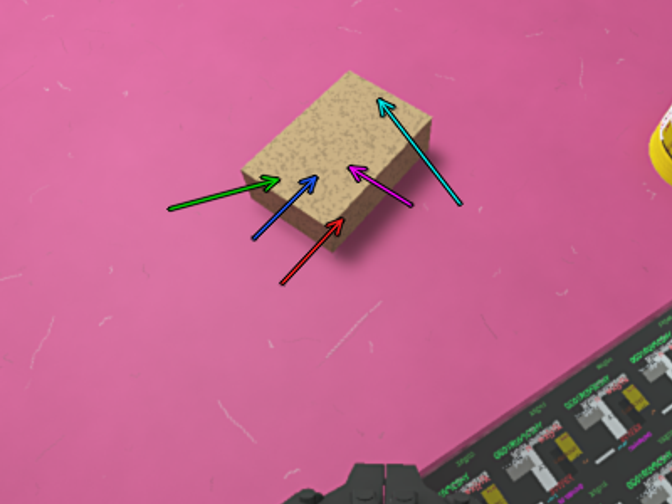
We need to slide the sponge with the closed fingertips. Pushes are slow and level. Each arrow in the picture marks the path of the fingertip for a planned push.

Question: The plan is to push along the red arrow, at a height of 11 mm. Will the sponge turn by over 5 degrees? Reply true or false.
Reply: true
